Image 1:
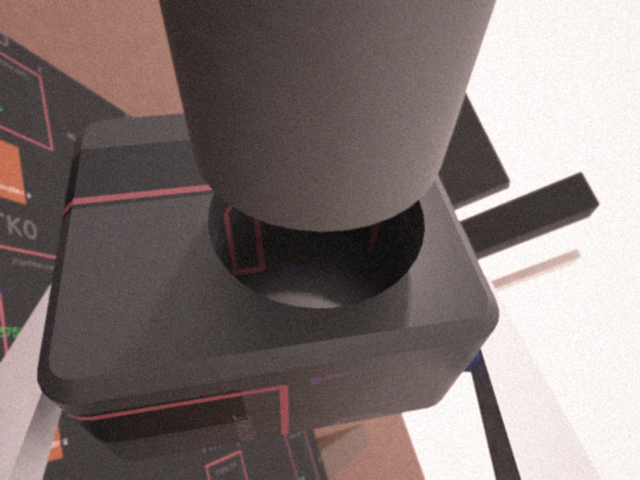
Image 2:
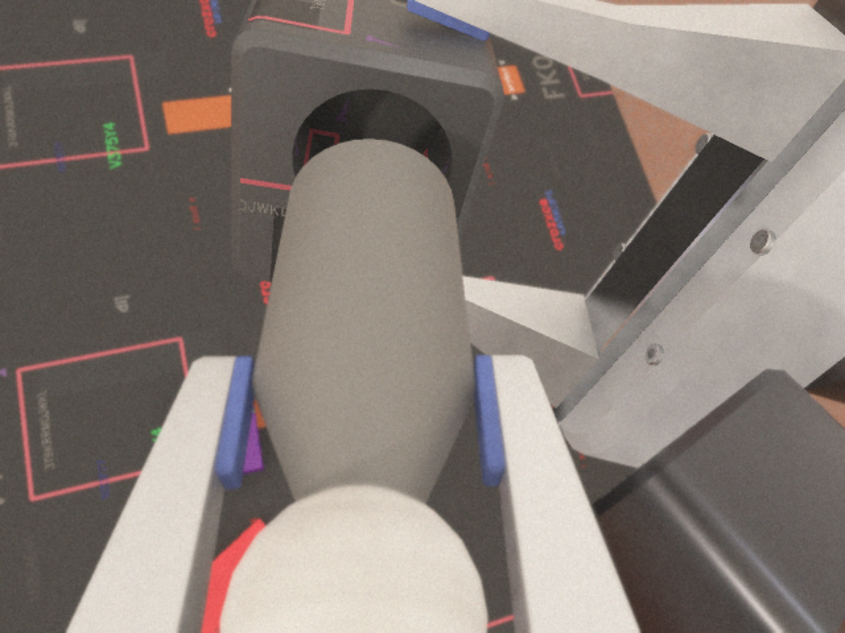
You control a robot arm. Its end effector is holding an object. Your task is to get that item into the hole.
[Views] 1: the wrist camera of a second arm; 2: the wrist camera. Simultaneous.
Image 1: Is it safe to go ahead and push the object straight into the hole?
Yes. It's lined up and straight, so guide it straight in.
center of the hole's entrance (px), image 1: (316,212)
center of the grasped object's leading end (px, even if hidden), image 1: (318,137)
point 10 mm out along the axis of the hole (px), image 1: (320,154)
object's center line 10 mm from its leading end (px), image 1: (322,51)
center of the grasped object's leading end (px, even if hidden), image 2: (372,211)
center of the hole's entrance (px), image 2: (372,165)
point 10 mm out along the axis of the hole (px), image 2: (371,198)
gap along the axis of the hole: 13 mm
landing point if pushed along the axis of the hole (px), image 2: (373,168)
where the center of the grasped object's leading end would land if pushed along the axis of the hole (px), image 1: (313,214)
